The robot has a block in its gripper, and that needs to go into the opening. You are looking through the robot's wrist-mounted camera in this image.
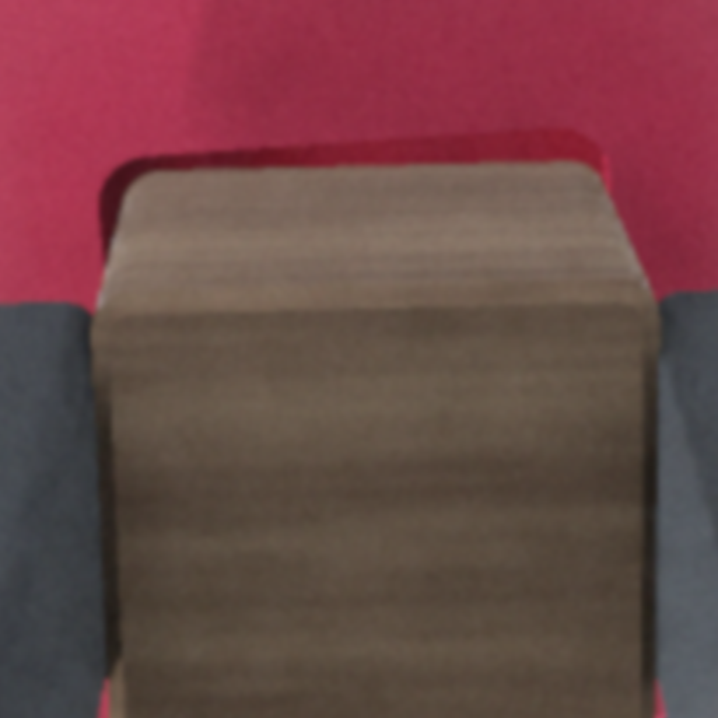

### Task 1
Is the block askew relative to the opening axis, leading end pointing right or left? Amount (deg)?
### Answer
left, 1°
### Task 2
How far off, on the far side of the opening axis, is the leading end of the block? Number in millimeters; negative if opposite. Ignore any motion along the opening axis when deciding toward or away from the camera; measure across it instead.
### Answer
0.0
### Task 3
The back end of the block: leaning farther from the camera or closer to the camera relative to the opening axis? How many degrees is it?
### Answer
closer, 4°
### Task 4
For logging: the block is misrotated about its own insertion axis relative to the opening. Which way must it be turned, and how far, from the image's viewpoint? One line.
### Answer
counterclockwise 3 degrees
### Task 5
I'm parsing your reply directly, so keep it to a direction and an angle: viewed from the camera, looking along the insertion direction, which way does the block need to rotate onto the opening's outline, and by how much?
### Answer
counterclockwise 3°
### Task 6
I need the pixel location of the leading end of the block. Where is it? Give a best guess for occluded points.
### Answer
(368, 388)
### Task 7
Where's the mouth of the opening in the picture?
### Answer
(368, 378)
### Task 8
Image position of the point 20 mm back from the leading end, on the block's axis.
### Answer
(378, 527)
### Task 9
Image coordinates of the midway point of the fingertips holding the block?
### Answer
(377, 468)
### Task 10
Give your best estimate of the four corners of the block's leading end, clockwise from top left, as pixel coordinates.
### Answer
(140, 182), (587, 171), (586, 585), (157, 597)
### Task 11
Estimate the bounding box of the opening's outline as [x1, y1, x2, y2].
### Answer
[91, 123, 628, 616]
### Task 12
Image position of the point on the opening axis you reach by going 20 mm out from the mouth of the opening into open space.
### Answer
(369, 539)
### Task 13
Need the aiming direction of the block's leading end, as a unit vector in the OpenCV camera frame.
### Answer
[-0.03, -0.21, 0.98]
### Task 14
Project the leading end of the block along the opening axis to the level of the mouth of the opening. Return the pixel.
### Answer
(368, 378)
